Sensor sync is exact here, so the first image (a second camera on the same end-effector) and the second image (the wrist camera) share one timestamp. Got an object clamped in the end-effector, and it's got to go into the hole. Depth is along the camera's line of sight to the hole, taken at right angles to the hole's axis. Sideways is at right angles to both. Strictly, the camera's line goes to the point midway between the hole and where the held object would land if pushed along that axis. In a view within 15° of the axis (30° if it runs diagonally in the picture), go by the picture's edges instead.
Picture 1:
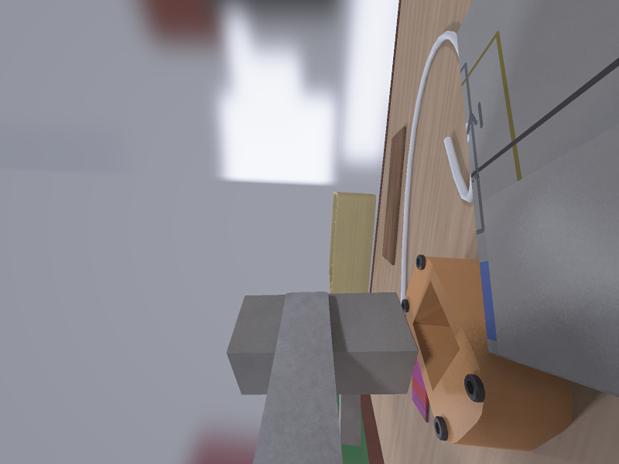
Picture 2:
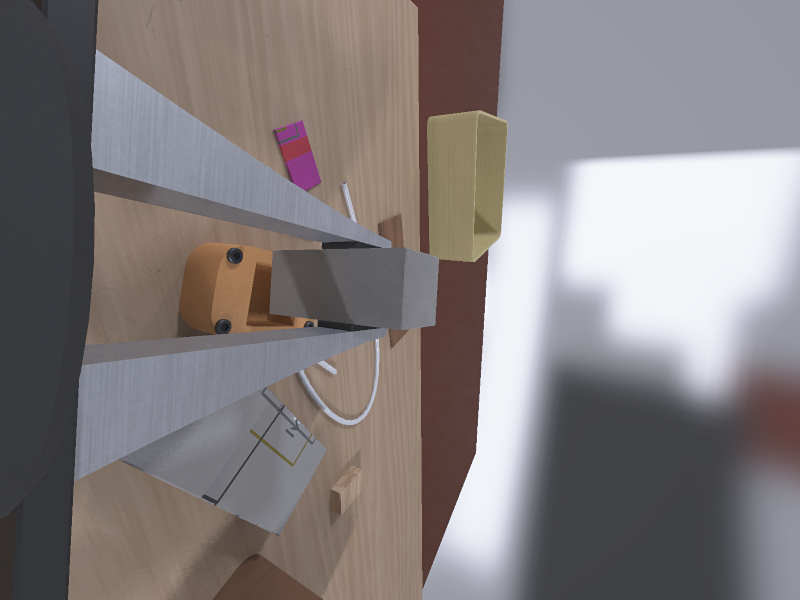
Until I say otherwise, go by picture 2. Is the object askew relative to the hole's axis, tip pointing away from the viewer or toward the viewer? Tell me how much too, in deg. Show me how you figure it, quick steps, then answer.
Tip at (294, 283)
50 mm back along its center line: (385, 288)
If it were straight, that would be at (388, 298)
The difference has a component of 3.8 px toward the viewer
At about 1.24 px/mm, that's 3.8 / 1.24 = 3.1 mm
Its back end leans asin(3.1 / 50) = 4° that way, so its tip points away from the viewer
Answer: Away, 4°
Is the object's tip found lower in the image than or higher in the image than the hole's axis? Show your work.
Tip at (294, 283), hole at (276, 296)
Gap along the axis ≈ 9.4 mm
Pushed straight in, it lands at (280, 281)
Its miss has a component of 15.3 px toward the top of the picture
Scale that way ≈ 2.1 px/mm
Offset = 15.3 / 2.1 = 7.3 mm
Answer: Higher
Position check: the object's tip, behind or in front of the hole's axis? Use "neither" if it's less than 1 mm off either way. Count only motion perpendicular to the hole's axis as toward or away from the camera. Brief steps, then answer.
Picture 2: tip at (294, 283), hole at (276, 296)
Picture 1: tip at (401, 340), hole at (431, 333)
Let g be the gap along the axis, d the offset away from picture 2's camera, and s the offset downward in picture 2
s ≈ -7.3 mm
In picture 2 it looks 6.7 mm out along the axis: 0.68 g + 0.73 d + 0.02 s = 6.7
In picture 1 it looks 3.5 mm across the axis (down is positive): -0.84 d - 0.55 s = 3.5
Solving: g = 9.4 mm, d = 0.6 mm
Answer: neither
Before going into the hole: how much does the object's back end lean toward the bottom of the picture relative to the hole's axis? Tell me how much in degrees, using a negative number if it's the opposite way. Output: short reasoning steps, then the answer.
Tip at (294, 283)
50 mm back along its center line: (385, 288)
If it were straight, that would be at (388, 298)
The difference has a component of 8.8 px toward the top of the picture
At about 2.56 px/mm, that's 8.8 / 2.56 = 3.4 mm
Its back end leans asin(3.4 / 50) = 4° that way, so its tip points toward the bottom of the picture
Answer: -4
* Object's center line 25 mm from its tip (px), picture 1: (340, 341)
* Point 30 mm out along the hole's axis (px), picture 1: (353, 327)
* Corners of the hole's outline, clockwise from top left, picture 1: (430, 280), (460, 348), (432, 391), (412, 323)
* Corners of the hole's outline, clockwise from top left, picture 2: (256, 261), (302, 271), (293, 326), (245, 326)
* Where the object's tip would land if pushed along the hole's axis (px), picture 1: (425, 342)
